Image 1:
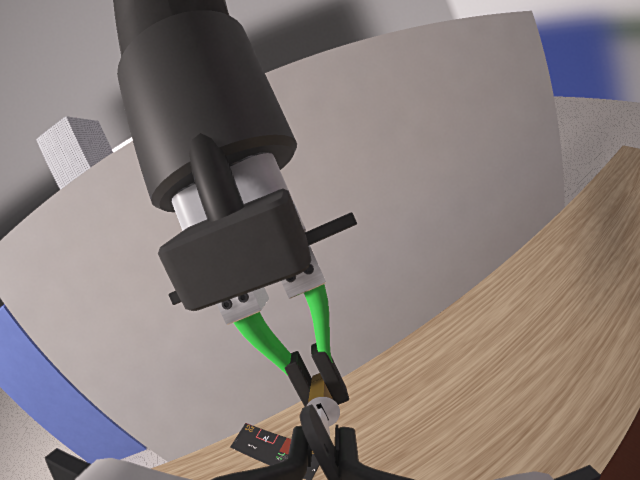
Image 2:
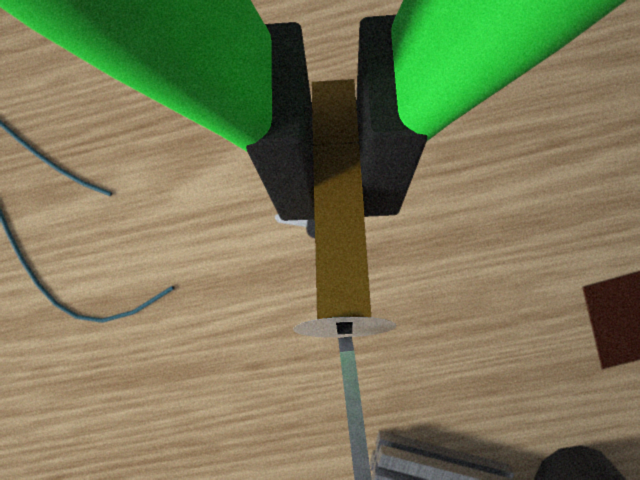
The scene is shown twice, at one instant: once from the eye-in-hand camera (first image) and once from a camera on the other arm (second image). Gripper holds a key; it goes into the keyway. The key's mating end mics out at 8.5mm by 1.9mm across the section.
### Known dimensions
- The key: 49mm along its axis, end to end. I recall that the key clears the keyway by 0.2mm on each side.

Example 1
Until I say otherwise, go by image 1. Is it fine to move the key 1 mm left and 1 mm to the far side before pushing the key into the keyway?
No. That move goes the wrong way. Swing the key's tail end 11° to the far side, pivoting on its leading end. Shift the key 1 mm left and 1 mm to the near side. Then push it straight in.
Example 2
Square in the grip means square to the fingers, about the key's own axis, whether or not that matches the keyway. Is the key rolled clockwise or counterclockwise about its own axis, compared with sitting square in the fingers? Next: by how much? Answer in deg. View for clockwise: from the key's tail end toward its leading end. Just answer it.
counterclockwise, 26°
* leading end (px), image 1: (323, 416)
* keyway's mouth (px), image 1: (322, 412)
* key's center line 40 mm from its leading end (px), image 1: (322, 446)
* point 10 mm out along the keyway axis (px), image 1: (322, 422)
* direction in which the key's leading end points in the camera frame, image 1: [0.02, 0.31, 0.95]
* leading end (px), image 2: (345, 340)
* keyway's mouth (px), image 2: (344, 328)
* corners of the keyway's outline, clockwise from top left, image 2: (335, 322), (352, 321), (352, 333), (337, 334)
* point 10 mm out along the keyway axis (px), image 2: (348, 404)
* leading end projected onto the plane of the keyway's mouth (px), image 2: (344, 329)
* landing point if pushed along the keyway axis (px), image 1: (323, 414)
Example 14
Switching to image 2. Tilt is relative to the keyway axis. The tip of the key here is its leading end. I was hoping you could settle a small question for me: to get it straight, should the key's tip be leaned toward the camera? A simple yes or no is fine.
Yes
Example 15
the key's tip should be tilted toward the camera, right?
yes
